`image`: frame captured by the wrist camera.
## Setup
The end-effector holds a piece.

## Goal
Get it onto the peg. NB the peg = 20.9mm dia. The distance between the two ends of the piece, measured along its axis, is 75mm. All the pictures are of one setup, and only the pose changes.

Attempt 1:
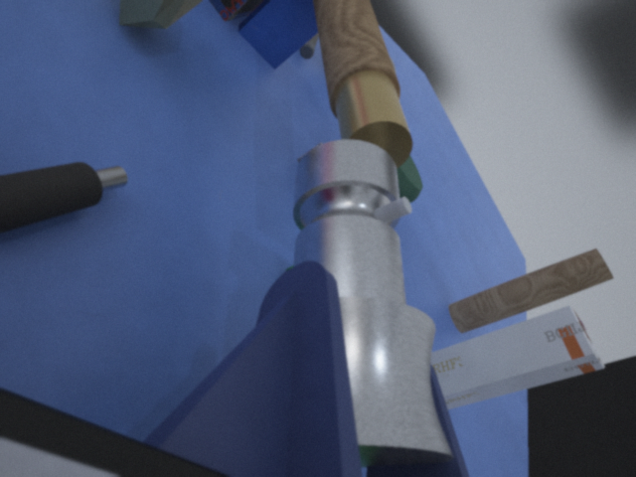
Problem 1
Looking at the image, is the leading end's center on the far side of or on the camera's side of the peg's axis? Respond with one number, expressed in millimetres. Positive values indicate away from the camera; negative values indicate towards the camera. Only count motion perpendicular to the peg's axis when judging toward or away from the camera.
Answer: 1.3
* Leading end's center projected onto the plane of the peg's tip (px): (343,162)
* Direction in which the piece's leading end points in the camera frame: [0.02, -0.84, 0.55]

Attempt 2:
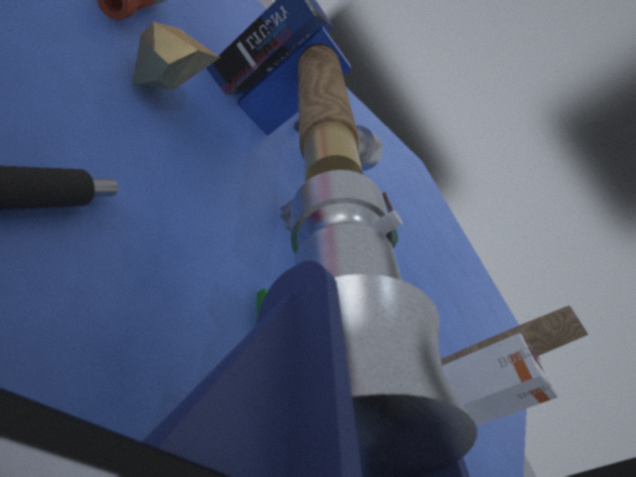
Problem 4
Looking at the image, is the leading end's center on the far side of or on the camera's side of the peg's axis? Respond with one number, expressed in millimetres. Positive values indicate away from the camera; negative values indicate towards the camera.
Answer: -0.4
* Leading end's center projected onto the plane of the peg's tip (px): (333,180)
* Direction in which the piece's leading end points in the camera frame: [-0.04, -0.65, 0.76]

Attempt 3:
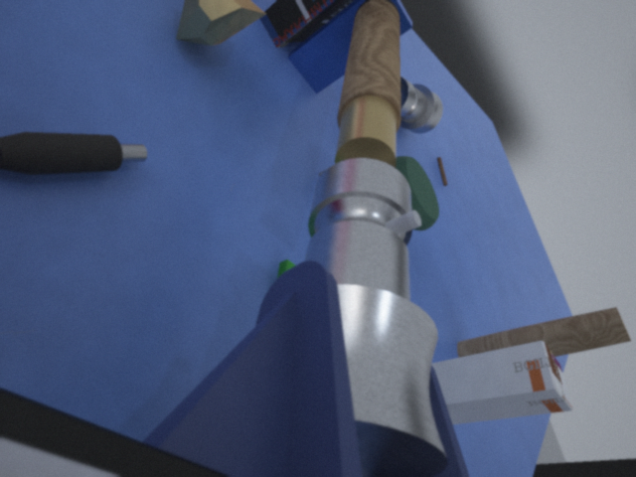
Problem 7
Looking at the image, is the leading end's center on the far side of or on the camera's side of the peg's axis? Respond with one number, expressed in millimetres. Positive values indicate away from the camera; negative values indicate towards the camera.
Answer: 0.0
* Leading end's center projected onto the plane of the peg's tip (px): (365,163)
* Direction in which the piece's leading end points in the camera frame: [0.13, -0.74, 0.66]

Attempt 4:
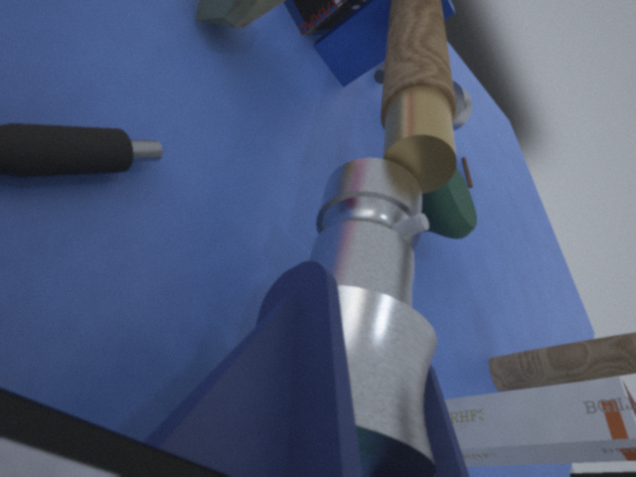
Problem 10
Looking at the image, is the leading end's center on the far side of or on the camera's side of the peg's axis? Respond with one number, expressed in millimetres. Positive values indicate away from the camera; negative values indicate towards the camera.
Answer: 11.1
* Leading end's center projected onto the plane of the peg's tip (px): (372,194)
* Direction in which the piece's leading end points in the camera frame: [0.19, -0.74, 0.64]

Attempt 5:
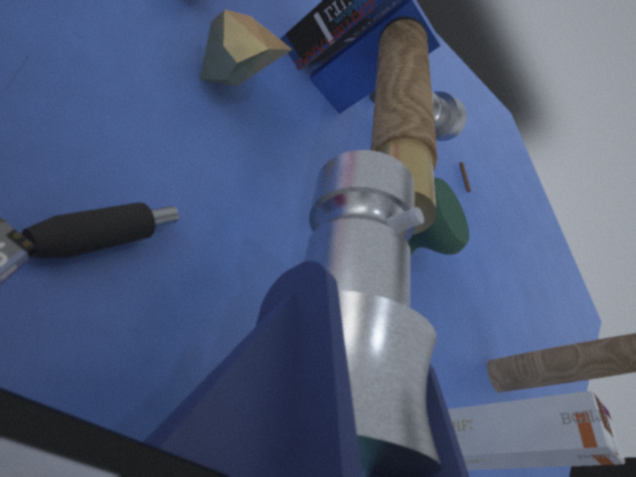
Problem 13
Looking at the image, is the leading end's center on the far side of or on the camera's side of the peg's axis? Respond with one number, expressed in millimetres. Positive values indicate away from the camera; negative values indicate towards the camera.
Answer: -11.8
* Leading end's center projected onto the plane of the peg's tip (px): (364,185)
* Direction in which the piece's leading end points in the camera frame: [0.14, -0.78, 0.60]

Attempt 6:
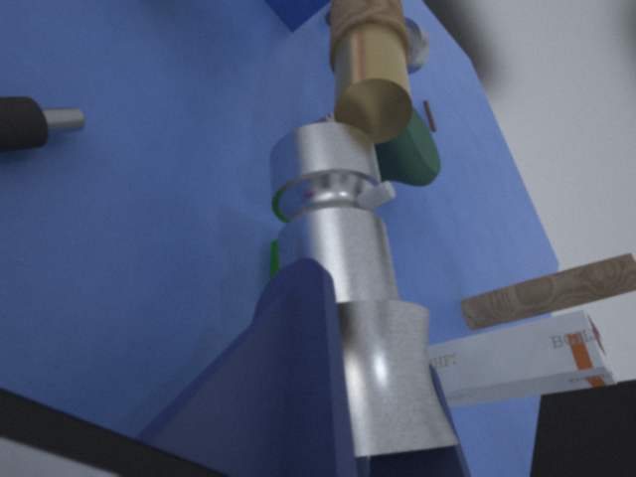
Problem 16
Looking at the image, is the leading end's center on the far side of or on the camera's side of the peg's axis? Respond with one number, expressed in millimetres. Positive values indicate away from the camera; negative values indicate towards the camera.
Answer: 10.9
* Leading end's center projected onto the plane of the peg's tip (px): (322,146)
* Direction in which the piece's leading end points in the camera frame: [-0.10, -0.89, 0.45]

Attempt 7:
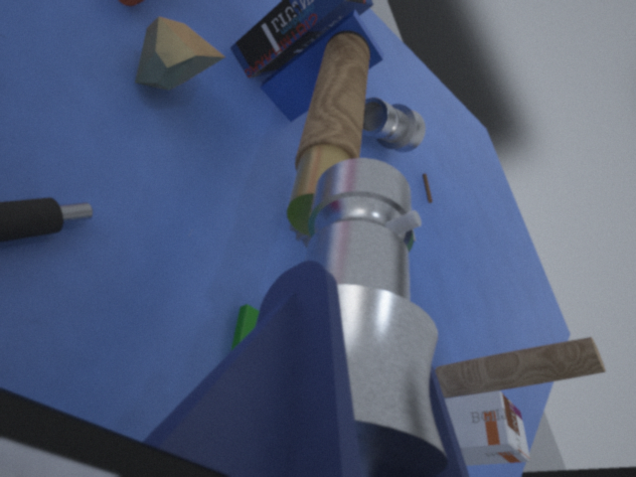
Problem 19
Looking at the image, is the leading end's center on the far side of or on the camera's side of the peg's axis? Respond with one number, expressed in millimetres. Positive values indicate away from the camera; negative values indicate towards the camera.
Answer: -12.2
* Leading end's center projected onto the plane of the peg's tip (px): (362,194)
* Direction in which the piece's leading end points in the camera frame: [0.13, -0.74, 0.66]

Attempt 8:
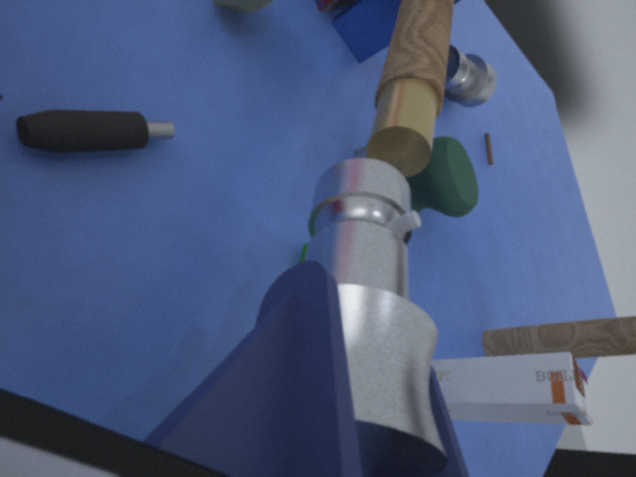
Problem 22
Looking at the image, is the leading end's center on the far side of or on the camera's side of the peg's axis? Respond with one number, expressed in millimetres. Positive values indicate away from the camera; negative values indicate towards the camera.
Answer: 6.0
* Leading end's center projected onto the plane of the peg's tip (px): (370,162)
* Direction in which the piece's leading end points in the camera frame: [0.13, -0.74, 0.66]
